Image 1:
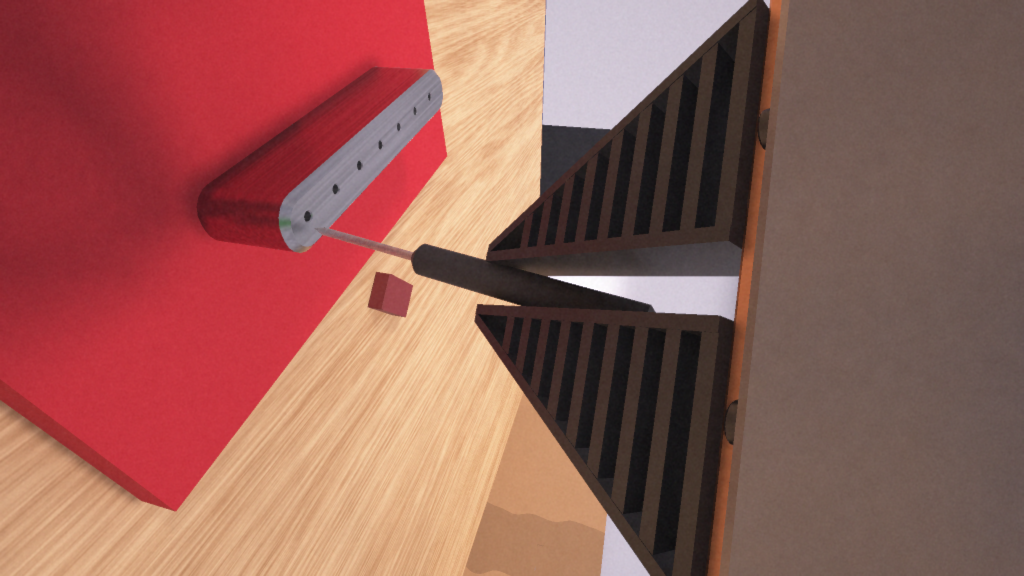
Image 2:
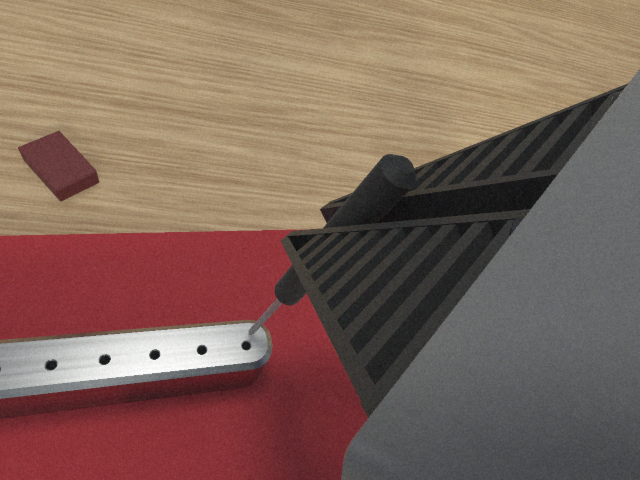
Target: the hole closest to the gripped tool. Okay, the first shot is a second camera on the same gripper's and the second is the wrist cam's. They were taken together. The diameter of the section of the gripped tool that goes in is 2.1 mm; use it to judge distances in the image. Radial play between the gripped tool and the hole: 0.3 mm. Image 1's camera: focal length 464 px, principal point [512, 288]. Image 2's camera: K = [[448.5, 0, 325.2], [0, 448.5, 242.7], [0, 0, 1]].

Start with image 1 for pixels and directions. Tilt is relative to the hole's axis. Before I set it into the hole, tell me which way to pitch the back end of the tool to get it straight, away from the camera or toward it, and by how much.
Away from the camera by 9°

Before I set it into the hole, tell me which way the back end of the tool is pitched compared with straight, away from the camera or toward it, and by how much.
Toward the camera by 9°

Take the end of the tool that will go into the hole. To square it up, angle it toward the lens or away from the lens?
Toward the lens

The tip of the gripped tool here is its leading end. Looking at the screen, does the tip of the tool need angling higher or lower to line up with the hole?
Lower

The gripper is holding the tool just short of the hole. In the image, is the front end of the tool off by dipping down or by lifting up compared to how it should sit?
up

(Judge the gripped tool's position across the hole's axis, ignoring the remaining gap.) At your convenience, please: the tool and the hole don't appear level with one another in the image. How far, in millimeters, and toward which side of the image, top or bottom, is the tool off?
Toward the bottom, 3.0 mm

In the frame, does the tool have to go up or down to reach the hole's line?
It has to go up in the frame.

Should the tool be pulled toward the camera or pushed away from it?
pulled
